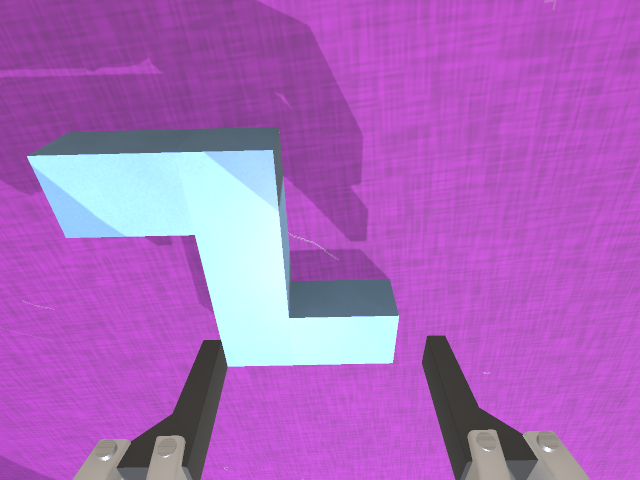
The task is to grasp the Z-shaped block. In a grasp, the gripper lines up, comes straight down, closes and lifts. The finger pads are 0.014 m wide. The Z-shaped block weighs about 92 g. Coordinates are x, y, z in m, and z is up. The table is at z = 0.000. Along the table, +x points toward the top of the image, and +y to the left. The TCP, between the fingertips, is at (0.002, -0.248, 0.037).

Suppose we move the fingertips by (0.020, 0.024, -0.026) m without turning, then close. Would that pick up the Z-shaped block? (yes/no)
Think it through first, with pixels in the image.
Open fingertips: (165, 261) and (350, 257)
Their height above the table: 0.011 m
Way in: clear.
The fingers overlap it by 0.011 m from their tips.
Width at the pads: 0.026 m
Once gripped, the pads press on it head-on.
Weight: about 92 g
Center of mass: (250, 261), 0.001 m horizontally from the middle of where it's gripped
The pads can hold that.
Answer: yes
